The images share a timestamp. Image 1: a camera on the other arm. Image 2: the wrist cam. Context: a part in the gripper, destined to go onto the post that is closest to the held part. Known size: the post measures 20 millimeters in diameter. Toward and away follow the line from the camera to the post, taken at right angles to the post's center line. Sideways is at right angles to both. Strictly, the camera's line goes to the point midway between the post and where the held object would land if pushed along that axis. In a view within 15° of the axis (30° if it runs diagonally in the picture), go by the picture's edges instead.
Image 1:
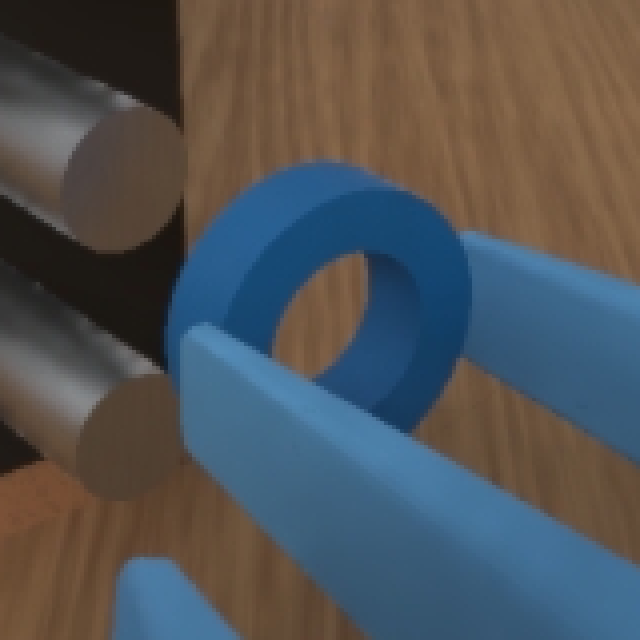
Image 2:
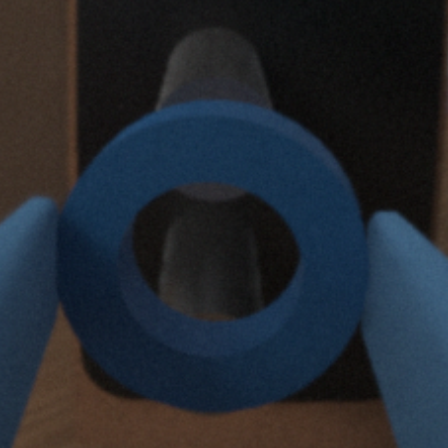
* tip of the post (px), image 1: (126, 181)
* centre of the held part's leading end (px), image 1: (296, 306)
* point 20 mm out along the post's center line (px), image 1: (218, 232)
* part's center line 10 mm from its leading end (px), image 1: (346, 338)
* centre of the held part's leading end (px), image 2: (216, 243)
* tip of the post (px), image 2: (214, 140)
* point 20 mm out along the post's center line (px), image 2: (214, 176)
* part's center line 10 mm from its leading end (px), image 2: (209, 270)
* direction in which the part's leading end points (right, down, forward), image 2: [0.08, -0.07, 0.99]
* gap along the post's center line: 35 mm
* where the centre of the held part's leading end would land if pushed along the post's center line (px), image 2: (215, 165)
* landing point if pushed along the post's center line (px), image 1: (128, 209)

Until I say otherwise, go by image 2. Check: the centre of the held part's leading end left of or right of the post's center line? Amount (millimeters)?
0 mm

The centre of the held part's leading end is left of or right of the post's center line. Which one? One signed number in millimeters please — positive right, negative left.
0

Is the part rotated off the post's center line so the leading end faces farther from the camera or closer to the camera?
farther

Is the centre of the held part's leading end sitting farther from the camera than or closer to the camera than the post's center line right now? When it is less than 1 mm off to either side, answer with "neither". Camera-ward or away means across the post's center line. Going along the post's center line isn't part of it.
farther

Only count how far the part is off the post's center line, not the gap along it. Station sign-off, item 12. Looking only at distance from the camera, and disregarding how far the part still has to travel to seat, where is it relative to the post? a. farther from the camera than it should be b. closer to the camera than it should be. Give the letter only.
a
